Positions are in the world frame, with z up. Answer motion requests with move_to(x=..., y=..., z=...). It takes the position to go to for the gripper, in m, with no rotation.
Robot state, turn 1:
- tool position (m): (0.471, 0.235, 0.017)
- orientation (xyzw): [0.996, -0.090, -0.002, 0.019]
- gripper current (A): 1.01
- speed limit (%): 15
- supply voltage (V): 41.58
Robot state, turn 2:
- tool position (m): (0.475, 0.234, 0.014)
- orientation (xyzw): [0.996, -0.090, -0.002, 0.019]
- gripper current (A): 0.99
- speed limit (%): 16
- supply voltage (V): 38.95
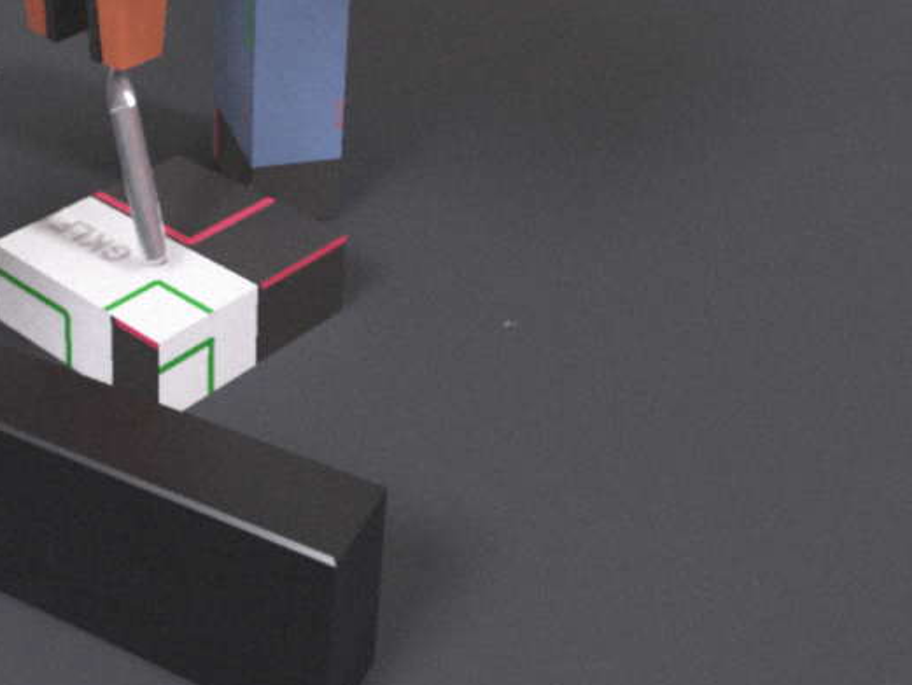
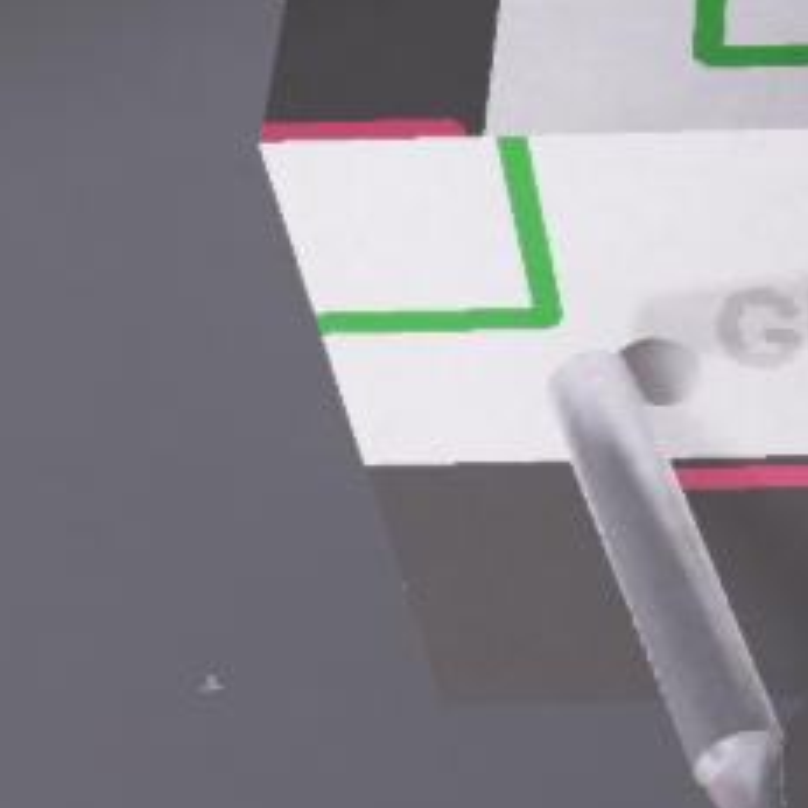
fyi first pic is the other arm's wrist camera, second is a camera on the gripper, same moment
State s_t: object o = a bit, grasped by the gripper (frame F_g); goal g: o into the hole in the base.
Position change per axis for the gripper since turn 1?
(0.004, -0.001, -0.003)
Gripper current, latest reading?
0.99 A
